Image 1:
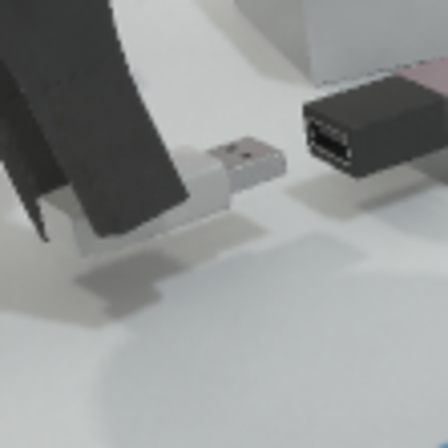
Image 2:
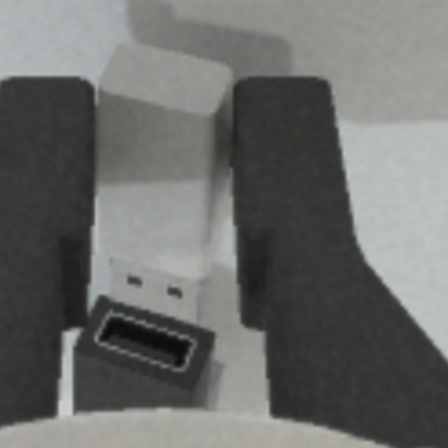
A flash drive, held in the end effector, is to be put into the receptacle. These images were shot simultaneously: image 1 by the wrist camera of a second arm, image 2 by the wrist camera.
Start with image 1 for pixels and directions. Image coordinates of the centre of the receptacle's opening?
(329, 141)

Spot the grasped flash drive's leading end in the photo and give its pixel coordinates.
(269, 154)

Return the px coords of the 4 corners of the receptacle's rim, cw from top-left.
(310, 119), (345, 137), (349, 163), (314, 144)

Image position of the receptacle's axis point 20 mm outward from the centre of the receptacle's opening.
(231, 174)

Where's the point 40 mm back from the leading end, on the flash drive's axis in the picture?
(60, 228)

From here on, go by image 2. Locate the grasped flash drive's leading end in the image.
(159, 299)

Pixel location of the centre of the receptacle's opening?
(145, 341)

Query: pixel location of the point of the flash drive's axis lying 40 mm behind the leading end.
(165, 79)

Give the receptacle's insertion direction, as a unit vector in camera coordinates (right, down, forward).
[-0.06, 0.69, 0.72]

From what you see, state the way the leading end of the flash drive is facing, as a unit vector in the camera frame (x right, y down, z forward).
[-0.02, 0.70, 0.72]

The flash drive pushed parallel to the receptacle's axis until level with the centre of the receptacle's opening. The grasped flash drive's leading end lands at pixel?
(154, 348)

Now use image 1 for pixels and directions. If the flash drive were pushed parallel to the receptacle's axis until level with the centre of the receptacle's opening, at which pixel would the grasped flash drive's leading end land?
(324, 135)

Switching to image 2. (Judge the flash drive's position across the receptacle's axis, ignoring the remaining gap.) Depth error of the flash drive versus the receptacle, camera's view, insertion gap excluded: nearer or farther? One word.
nearer

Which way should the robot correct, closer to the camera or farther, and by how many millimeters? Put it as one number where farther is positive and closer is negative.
+1.0 mm

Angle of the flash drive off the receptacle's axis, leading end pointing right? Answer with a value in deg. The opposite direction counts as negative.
2

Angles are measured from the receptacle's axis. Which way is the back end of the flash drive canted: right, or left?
It's canted left.

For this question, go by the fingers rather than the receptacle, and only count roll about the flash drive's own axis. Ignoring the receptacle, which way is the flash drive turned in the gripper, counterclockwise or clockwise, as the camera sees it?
It's turned clockwise in the gripper.

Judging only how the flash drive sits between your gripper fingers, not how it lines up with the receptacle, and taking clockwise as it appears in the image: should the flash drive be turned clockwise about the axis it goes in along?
No

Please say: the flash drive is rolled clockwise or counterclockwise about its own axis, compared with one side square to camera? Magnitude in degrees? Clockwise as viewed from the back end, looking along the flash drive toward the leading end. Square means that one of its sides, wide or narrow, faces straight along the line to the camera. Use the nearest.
clockwise, 17°

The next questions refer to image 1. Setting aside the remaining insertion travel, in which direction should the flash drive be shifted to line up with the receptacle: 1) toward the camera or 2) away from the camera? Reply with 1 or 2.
1
